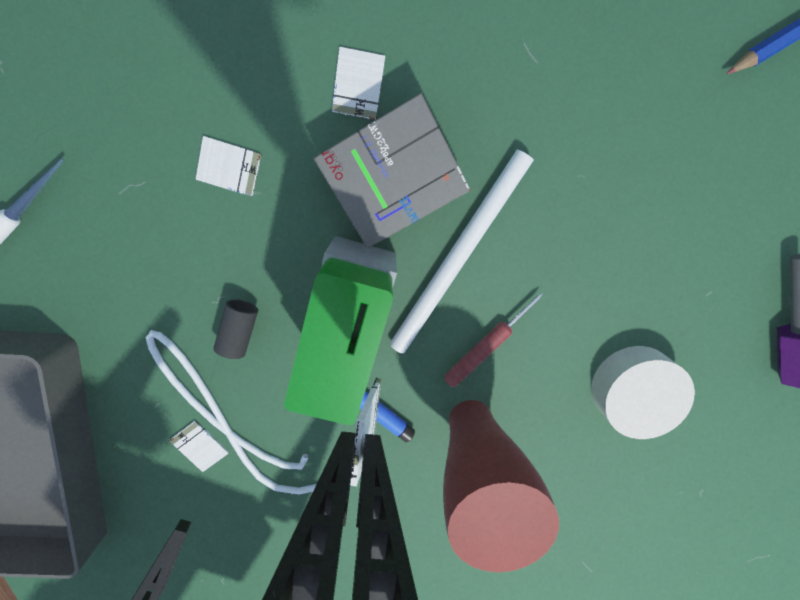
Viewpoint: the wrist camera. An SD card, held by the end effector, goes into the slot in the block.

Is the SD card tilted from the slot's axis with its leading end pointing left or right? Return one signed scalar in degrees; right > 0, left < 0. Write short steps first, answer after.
Leading end at (375, 406)
30 mm back along its center line: (358, 450)
If it were straight, that would be at (372, 454)
The difference has a component of 15.2 px left
At about 3.11 px/mm, that's 15.2 / 3.11 = 4.9 mm
Its tail end leans asin(4.9 / 30) = 9° that way, so its leading end points right
So: +9
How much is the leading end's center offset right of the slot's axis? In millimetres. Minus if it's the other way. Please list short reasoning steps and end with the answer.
Leading end at (375, 406), slot at (357, 329)
Gap along the axis ≈ 37.2 mm
Pushed straight in, it lands at (377, 363)
Its miss has a component of 24.5 px right
Scale that way ≈ 2.21 px/mm
Offset = 24.5 / 2.21 = 11.1 mm
So: +11.1
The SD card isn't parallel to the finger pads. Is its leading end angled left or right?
Right
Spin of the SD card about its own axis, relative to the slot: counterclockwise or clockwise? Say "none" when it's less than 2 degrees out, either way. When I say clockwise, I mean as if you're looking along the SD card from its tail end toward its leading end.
Counterclockwise
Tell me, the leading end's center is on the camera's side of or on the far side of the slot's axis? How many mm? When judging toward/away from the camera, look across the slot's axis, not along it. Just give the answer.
Far side, 15.8 mm
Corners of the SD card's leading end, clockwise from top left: (376, 377), (381, 378), (374, 434), (369, 433)
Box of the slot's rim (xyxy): [346, 303, 367, 354]
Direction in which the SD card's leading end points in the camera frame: [0.14, -0.26, 0.96]
